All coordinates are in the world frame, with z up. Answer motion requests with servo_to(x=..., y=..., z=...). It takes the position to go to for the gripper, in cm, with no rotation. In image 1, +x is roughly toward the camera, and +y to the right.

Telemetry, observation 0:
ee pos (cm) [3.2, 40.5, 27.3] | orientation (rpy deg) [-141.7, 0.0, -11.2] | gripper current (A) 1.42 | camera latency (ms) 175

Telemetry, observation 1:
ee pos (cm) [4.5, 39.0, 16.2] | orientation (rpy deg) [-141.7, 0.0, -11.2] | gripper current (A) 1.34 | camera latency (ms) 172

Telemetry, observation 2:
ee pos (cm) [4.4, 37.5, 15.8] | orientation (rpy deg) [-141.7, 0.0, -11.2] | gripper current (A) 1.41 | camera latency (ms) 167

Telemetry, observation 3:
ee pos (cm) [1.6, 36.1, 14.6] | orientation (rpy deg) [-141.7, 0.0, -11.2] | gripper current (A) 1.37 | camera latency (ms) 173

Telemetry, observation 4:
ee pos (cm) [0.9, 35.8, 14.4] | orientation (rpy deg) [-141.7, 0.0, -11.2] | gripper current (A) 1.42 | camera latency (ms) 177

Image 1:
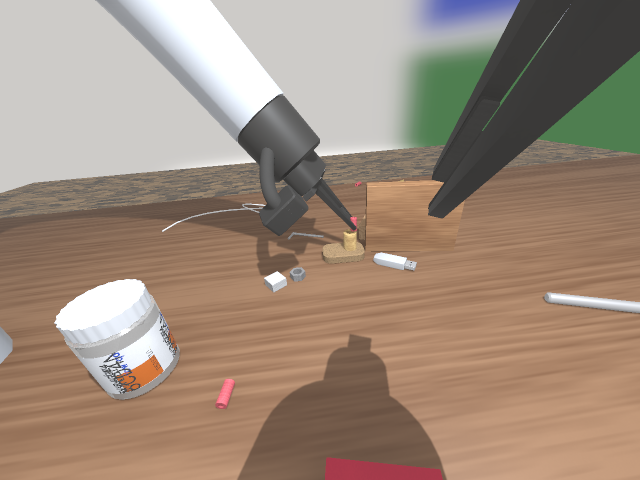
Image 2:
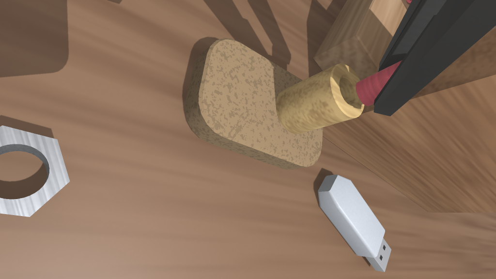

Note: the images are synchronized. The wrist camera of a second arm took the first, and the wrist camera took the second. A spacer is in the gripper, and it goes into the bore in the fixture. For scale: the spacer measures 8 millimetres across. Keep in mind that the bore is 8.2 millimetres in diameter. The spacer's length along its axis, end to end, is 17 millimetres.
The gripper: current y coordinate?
35.8
